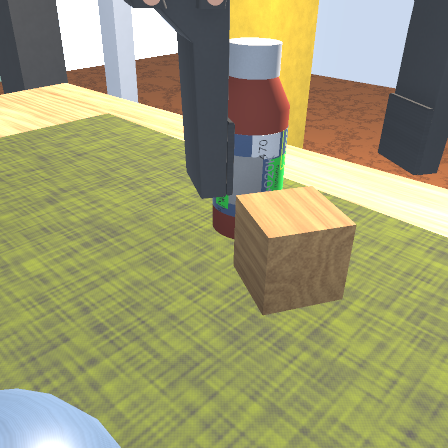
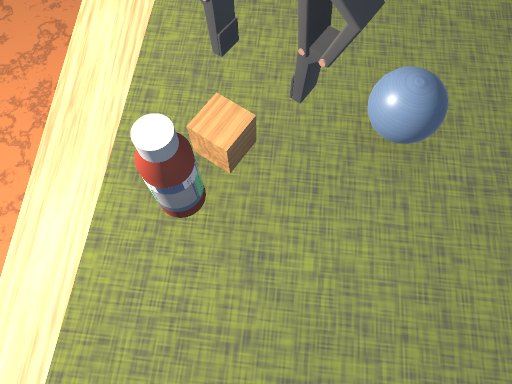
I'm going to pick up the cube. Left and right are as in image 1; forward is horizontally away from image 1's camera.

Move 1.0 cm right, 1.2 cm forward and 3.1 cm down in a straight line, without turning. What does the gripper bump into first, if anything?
Nothing
